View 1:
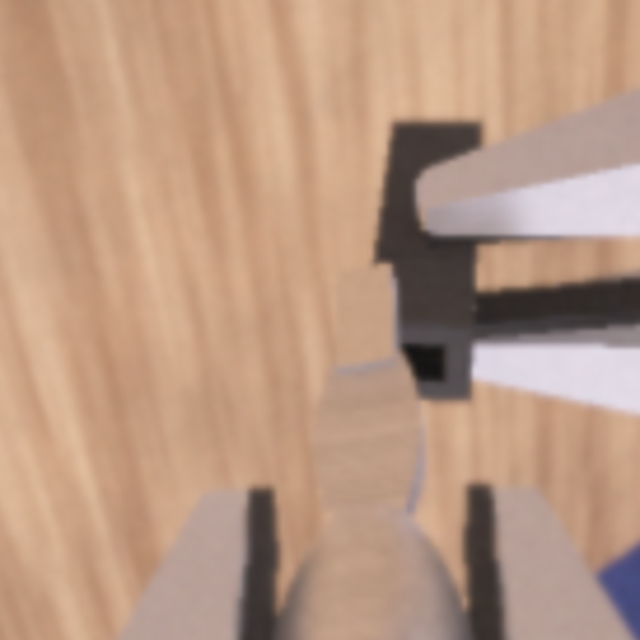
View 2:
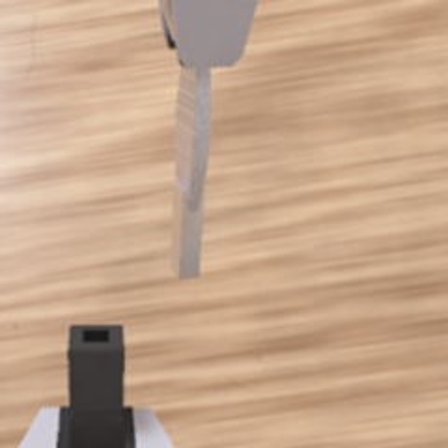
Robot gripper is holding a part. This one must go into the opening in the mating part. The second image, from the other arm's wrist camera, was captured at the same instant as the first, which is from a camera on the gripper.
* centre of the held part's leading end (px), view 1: (367, 283)
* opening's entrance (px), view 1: (418, 364)
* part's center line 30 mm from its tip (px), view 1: (371, 556)
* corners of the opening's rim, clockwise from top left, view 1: (390, 345), (446, 347), (445, 382), (390, 380)
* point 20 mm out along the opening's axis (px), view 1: (404, 515)
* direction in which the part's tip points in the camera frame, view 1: [0.00, -0.71, 0.71]
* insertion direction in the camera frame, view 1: [0.08, -0.68, 0.73]
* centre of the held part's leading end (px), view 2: (184, 273)
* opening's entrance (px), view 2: (96, 335)
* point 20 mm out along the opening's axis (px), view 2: (96, 189)
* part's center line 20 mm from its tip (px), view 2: (192, 117)
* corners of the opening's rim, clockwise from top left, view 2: (84, 329), (108, 329), (108, 342), (83, 342)
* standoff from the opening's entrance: 8 mm
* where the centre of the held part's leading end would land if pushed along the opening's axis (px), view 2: (180, 326)
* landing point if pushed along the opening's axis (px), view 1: (375, 229)
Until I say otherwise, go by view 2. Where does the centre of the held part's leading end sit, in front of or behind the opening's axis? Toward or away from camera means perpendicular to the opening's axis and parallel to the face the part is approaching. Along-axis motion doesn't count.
behind
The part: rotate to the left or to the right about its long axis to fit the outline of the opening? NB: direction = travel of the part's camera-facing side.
left
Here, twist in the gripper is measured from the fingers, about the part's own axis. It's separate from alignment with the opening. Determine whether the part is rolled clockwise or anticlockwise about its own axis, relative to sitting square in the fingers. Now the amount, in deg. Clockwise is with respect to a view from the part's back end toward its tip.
anticlockwise, 11.2°
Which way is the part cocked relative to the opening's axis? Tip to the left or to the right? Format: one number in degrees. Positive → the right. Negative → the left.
1.8
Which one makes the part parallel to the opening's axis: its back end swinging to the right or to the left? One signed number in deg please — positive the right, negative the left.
1.8
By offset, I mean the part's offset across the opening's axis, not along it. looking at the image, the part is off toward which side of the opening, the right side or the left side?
the right side
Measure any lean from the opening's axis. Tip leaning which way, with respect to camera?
Away from the camera.
